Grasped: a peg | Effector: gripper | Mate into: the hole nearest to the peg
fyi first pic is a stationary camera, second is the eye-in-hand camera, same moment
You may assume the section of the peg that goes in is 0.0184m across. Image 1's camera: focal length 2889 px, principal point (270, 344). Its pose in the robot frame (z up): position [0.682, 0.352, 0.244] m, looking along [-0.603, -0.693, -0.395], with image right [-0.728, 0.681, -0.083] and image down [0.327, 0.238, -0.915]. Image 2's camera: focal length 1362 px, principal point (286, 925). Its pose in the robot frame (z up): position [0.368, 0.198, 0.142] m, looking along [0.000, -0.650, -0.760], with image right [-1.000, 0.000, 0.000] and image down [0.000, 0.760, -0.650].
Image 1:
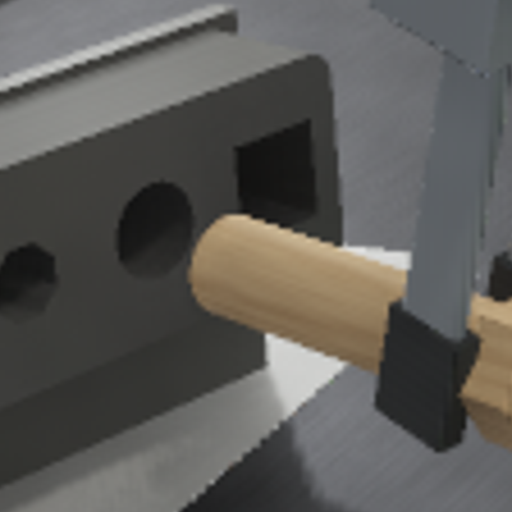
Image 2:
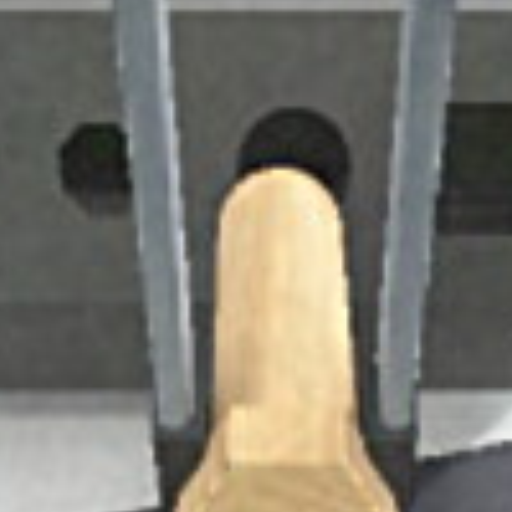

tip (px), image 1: (228, 264)
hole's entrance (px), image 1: (155, 231)
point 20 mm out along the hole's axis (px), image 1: (227, 254)
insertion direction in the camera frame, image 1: [-0.68, -0.24, 0.69]
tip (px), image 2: (279, 233)
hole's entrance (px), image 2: (294, 170)
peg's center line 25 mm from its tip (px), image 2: (281, 316)
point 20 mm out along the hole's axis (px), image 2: (294, 223)
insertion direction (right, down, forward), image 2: [0.00, -0.76, 0.65]
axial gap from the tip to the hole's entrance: 2.26 cm
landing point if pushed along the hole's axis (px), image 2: (280, 173)
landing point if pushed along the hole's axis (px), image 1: (146, 237)

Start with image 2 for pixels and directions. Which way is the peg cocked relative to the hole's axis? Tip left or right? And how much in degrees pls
1 deg left

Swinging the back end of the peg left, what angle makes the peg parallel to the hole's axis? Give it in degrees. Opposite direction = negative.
1
